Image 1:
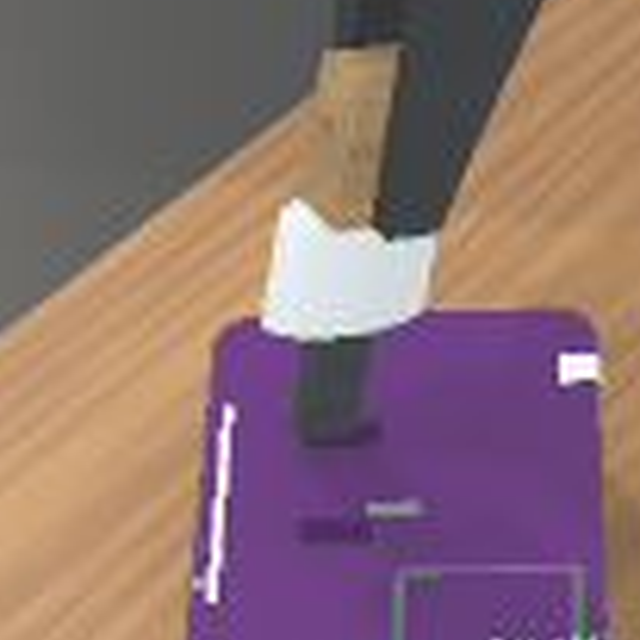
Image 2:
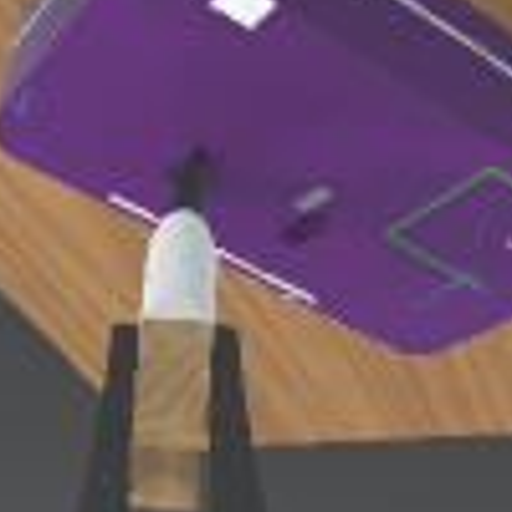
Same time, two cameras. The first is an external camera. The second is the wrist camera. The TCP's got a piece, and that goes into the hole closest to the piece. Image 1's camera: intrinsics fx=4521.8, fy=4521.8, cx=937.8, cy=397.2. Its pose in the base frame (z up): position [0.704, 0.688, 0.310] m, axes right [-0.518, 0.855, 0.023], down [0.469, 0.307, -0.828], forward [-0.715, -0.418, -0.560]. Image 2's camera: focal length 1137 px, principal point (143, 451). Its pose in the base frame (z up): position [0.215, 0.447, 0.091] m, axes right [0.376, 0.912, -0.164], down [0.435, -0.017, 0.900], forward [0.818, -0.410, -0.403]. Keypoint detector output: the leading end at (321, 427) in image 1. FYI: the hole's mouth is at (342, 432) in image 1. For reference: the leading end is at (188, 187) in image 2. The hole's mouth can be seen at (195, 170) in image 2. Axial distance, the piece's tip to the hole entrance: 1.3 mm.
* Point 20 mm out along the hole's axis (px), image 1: (334, 299)
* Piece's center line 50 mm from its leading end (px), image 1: (385, 83)
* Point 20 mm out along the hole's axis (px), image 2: (174, 283)
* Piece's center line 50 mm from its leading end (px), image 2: (166, 460)
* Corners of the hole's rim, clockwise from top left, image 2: (162, 177), (199, 146), (228, 163), (191, 193)
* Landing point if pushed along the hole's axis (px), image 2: (189, 180)
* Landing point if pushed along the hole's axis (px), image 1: (322, 436)

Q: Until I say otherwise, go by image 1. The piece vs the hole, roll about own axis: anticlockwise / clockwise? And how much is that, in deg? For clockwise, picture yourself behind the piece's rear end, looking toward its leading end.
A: Anticlockwise, 33 degrees

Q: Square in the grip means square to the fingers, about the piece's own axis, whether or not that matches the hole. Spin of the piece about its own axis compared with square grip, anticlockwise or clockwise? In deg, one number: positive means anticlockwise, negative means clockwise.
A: 0

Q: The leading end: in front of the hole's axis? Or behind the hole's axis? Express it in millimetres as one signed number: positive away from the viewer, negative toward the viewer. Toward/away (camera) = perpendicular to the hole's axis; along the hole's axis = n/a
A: -0.5

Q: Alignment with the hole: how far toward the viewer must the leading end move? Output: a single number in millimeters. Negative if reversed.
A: -0.5

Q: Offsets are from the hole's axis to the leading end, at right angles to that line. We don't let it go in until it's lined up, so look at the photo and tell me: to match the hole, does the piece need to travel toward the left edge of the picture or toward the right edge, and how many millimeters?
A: Toward the right edge, 2.5 mm

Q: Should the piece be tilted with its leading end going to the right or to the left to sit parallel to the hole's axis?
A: Right

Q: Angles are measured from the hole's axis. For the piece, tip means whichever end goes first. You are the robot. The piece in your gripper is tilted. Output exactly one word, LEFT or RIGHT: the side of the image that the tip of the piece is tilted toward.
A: LEFT

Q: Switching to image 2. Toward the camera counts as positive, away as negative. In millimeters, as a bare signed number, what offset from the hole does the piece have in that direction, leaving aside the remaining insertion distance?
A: -2.5

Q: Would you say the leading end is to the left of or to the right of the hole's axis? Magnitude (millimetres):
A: Left, 0.6 mm

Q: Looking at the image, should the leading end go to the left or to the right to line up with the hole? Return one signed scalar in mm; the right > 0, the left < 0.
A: 0.6

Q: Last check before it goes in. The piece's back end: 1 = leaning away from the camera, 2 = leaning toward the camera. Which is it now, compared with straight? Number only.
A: 2
